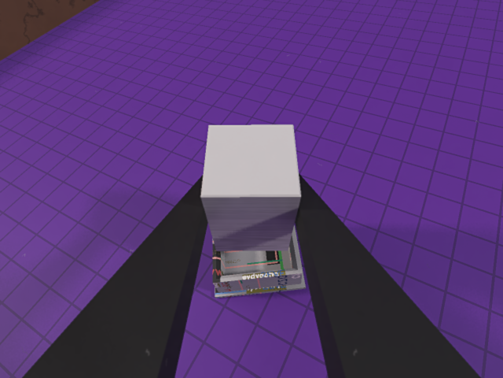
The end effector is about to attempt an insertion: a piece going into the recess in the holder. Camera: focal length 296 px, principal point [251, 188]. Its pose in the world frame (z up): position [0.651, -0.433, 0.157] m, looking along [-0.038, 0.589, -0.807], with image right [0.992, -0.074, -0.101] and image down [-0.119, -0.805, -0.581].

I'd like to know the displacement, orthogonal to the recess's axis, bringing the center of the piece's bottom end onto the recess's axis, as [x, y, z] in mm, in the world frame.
[-0.9, -1.3, 0.0]

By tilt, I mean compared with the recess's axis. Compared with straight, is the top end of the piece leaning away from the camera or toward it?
Toward

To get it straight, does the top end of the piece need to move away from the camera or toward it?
Away

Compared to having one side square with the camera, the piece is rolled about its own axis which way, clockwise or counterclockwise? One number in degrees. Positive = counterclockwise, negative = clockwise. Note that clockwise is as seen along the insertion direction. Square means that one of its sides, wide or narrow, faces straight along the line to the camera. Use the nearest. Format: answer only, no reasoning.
-0.9

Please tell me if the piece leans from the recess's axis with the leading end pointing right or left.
left

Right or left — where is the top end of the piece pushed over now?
It is pushed over to the right.

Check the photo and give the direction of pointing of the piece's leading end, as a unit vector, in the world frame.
[-0.09, 0.05, -1.00]

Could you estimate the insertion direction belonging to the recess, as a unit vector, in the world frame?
[0.00, 0.00, -1.00]

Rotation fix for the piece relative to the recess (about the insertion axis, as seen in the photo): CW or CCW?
CCW

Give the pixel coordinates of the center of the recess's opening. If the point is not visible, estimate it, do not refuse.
[253, 237]

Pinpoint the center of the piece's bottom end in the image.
[252, 219]

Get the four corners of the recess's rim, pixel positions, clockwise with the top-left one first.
[219, 212], [283, 204], [293, 266], [220, 274]

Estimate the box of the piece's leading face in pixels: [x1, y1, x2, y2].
[217, 192, 286, 250]

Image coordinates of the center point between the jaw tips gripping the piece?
[251, 179]

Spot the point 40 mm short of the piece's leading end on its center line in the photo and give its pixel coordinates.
[251, 168]

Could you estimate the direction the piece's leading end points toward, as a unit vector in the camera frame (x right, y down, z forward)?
[0.01, 0.55, 0.83]

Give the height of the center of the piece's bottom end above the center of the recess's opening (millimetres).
16.0 mm

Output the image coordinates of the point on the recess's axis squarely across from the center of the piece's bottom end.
[250, 222]

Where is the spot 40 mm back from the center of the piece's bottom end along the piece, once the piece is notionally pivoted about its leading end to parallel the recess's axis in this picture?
[241, 164]

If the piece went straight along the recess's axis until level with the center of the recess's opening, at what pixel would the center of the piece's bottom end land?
[255, 234]

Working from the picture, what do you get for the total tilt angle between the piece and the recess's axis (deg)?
5.7°
